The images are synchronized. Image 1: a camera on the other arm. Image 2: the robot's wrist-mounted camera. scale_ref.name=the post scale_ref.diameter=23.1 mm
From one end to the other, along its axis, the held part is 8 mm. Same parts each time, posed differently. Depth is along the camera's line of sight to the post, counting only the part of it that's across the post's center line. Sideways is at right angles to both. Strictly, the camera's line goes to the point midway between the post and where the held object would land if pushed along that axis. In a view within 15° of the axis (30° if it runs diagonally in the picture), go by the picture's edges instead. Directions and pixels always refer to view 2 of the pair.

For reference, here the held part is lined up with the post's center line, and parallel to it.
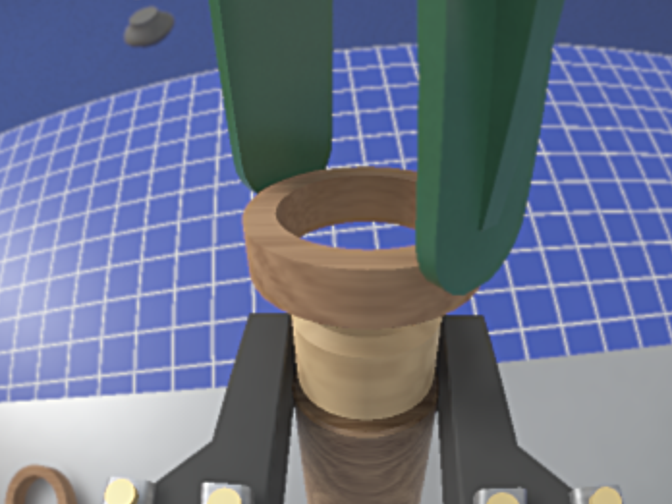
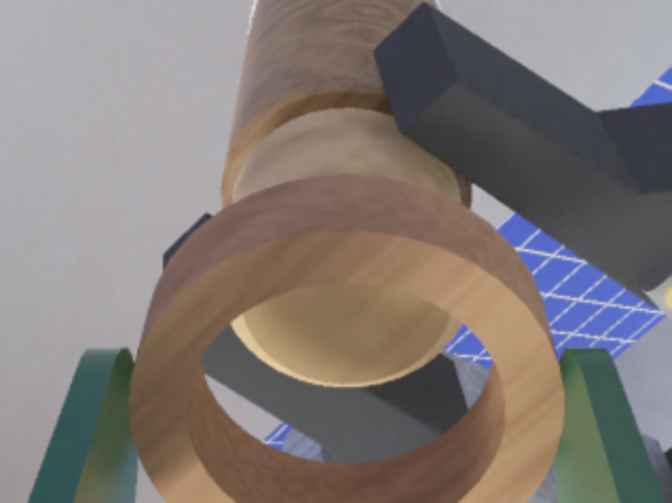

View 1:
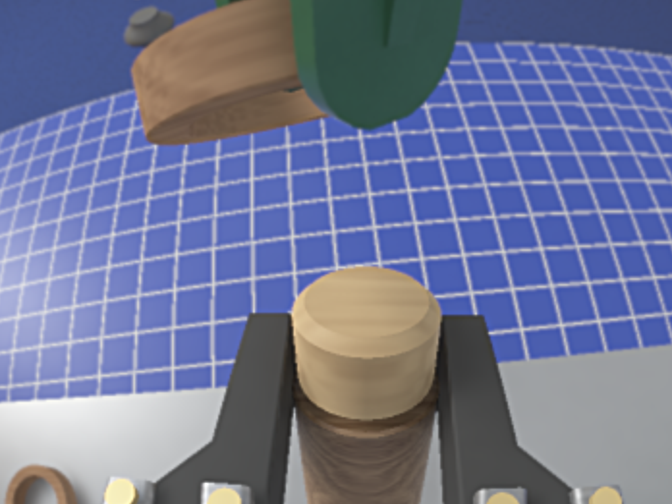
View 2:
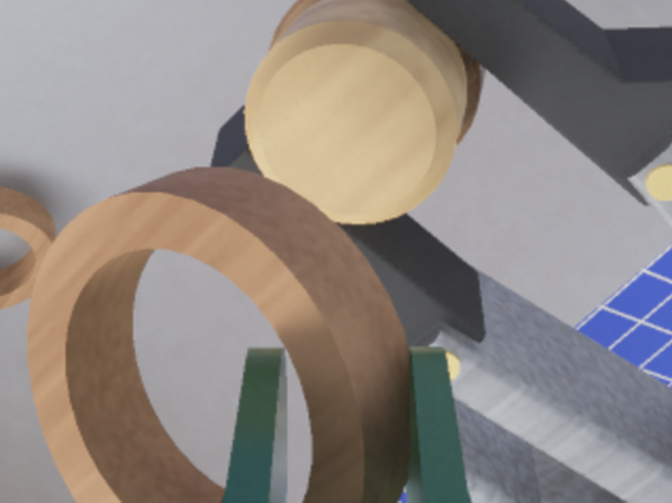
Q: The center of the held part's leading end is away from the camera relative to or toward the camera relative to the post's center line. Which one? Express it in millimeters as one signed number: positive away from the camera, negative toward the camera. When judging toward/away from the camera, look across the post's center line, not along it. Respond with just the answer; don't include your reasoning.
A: +9.9
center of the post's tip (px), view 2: (345, 131)
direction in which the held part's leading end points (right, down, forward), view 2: [0.53, -0.13, 0.83]

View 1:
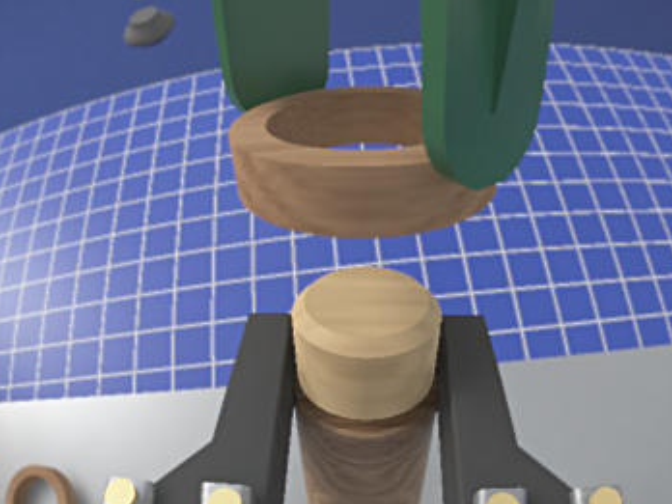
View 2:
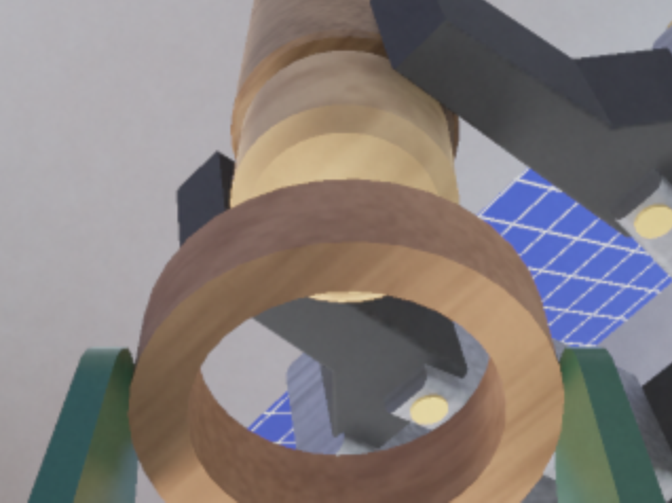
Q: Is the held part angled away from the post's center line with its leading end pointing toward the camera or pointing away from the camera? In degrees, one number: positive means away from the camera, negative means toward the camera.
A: -3
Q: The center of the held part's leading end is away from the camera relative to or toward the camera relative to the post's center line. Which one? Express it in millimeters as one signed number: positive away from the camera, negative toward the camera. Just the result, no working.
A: 0.0
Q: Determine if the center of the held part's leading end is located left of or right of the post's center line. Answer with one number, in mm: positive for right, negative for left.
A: 0.0
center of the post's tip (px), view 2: (345, 217)
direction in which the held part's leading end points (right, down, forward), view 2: [-0.03, -0.43, 0.90]

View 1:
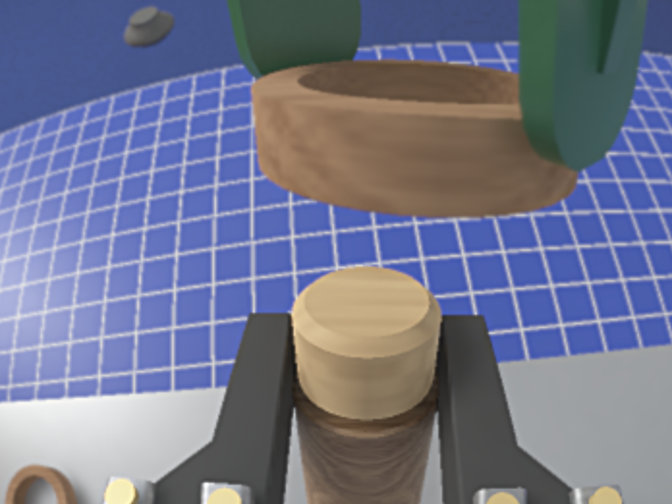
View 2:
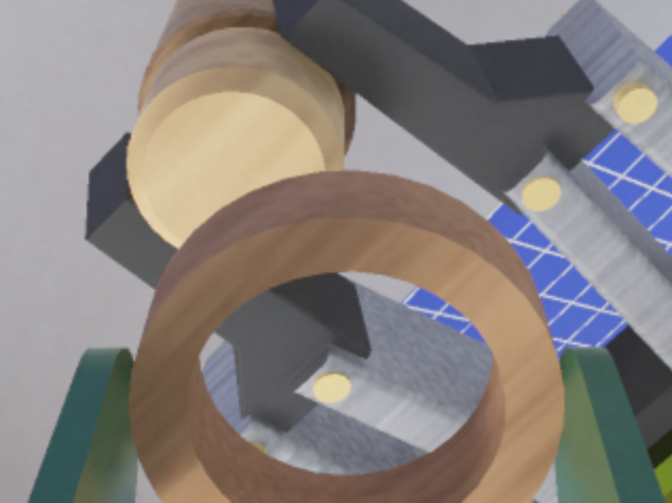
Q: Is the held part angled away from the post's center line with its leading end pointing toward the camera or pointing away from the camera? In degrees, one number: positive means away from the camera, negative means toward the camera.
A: 0
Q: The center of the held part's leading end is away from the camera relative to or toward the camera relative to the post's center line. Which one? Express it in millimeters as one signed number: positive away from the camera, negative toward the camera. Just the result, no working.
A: +2.2
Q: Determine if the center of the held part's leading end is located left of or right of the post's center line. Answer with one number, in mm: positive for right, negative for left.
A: +12.0
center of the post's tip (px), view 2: (234, 176)
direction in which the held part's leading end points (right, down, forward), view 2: [0.00, -0.30, 0.95]
